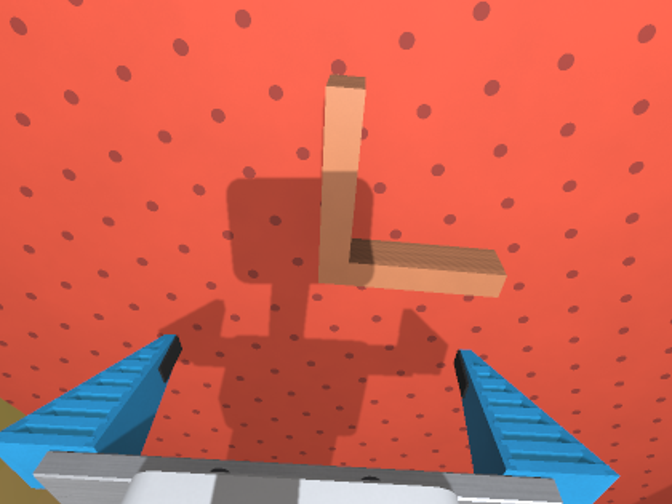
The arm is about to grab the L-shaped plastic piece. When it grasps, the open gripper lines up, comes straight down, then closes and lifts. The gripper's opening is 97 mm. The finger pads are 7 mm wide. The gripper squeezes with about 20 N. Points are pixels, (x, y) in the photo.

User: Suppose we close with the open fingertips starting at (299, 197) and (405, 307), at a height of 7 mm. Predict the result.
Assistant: It slips out as the fingers close.
